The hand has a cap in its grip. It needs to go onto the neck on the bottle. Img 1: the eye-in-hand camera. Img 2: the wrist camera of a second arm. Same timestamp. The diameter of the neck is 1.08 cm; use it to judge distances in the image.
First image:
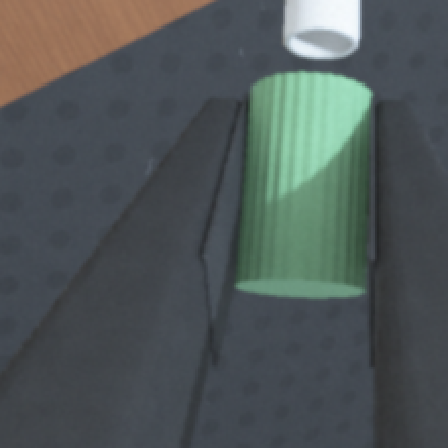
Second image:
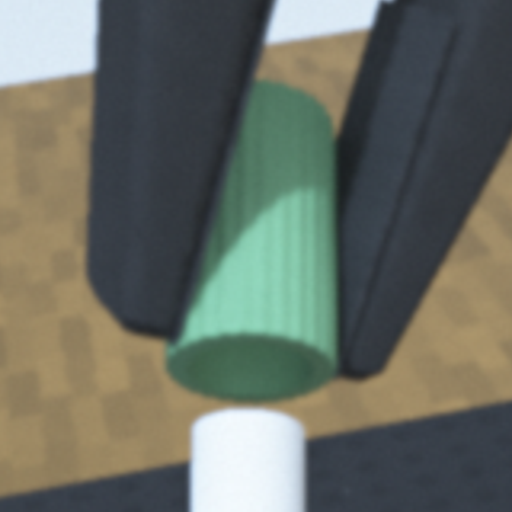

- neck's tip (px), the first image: [321, 44]
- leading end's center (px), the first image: [312, 94]
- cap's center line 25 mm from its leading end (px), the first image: [301, 271]
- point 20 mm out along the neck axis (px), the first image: [316, 177]
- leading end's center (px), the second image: [250, 370]
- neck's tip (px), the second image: [248, 428]
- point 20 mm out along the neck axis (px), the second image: [250, 238]
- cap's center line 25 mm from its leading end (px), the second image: [252, 149]
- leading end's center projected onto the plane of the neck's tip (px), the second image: [249, 436]
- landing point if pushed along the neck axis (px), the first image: [314, 50]
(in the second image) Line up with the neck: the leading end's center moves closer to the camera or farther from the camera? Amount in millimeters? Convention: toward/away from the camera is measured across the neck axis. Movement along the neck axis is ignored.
closer, 2.3 mm
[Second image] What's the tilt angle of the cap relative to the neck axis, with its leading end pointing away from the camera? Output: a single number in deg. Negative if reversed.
-3
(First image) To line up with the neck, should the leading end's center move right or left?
right
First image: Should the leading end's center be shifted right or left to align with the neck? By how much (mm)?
right, 1.0 mm
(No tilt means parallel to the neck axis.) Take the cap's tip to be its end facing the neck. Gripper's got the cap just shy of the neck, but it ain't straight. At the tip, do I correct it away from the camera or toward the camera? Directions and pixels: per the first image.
Away
